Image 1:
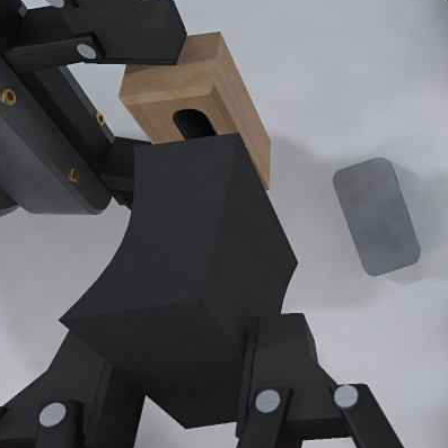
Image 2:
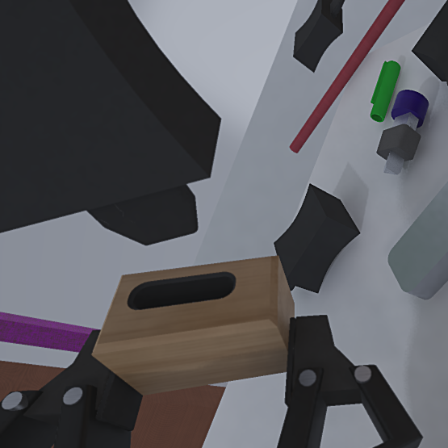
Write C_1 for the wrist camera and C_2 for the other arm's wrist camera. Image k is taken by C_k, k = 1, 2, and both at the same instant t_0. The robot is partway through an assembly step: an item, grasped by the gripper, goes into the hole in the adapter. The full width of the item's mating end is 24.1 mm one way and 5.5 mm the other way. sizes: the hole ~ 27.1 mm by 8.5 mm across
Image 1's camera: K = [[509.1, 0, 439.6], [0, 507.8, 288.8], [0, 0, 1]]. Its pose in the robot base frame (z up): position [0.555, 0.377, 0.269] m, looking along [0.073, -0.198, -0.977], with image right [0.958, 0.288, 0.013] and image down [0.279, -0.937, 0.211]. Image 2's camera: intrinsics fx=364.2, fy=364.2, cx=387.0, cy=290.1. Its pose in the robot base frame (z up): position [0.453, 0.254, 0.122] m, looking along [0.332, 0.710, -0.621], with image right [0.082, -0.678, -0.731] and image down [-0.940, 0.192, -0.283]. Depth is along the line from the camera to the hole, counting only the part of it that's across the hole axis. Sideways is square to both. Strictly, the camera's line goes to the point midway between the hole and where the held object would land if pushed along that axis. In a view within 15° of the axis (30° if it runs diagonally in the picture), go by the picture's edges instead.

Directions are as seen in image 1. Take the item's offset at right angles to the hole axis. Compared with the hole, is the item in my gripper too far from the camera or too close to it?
It's too close to the camera.

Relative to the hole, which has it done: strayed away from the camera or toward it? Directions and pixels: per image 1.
toward

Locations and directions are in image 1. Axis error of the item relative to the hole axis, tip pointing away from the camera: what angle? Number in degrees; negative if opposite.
8

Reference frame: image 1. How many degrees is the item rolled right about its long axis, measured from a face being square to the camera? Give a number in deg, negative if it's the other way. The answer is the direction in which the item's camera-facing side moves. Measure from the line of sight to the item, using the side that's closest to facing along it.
-31

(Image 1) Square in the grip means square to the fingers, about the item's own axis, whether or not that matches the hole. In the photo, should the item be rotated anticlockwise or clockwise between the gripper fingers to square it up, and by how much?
It should be rotated 6° clockwise between the fingers.

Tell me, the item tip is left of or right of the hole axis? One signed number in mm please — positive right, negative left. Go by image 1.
9

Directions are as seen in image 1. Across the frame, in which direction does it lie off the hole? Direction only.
right
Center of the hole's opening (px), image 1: (206, 145)
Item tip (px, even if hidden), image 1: (236, 167)
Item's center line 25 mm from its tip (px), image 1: (224, 223)
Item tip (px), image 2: (171, 235)
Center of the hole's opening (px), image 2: (182, 290)
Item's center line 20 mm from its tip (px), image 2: (117, 174)
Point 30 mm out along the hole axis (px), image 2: (122, 203)
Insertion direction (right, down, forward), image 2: [0.00, 0.63, 0.77]
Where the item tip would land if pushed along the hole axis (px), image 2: (189, 264)
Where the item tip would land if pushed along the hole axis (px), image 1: (238, 141)
